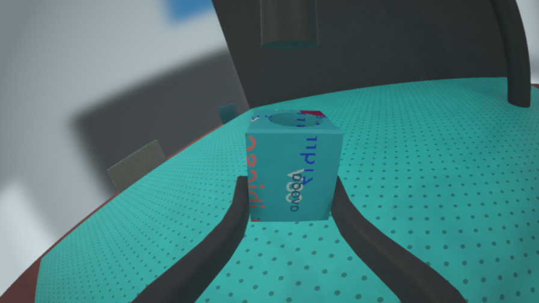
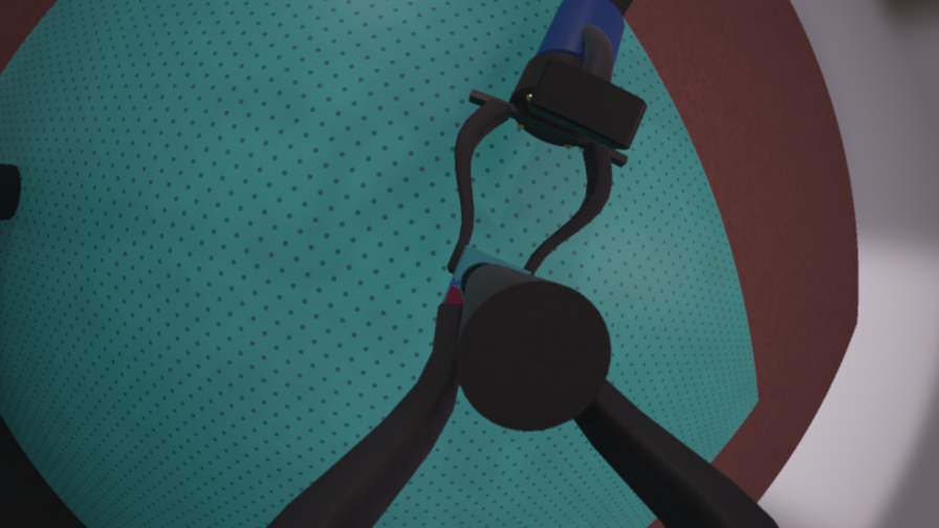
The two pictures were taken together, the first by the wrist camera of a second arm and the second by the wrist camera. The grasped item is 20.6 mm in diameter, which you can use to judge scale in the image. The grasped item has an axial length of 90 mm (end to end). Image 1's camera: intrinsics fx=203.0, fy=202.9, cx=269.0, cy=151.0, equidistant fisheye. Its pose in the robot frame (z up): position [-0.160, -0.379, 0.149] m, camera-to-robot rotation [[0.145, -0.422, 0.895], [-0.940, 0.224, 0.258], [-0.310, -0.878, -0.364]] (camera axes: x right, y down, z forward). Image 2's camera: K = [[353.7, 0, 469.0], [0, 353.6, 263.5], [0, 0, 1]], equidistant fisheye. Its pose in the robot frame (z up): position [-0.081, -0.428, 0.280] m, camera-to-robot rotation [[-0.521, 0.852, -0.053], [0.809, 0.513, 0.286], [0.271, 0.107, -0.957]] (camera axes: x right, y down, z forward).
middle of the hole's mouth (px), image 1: (295, 118)
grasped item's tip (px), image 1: (290, 45)
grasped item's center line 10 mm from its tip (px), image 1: (289, 20)
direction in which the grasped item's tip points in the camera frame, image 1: [0.03, 0.93, 0.35]
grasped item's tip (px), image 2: (492, 290)
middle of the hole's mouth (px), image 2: (483, 285)
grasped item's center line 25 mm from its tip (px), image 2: (497, 298)
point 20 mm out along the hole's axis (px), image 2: (484, 287)
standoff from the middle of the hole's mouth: 0.0280 m
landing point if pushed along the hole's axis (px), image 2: (488, 288)
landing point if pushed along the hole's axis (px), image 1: (288, 118)

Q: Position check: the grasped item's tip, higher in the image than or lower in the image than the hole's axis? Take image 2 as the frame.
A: lower

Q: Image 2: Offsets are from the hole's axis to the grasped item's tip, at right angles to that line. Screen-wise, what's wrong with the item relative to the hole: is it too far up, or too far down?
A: It's too far down on the screen.

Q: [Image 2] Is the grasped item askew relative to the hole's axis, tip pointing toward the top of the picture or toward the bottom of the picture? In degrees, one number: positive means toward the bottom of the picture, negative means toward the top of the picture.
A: -3.5
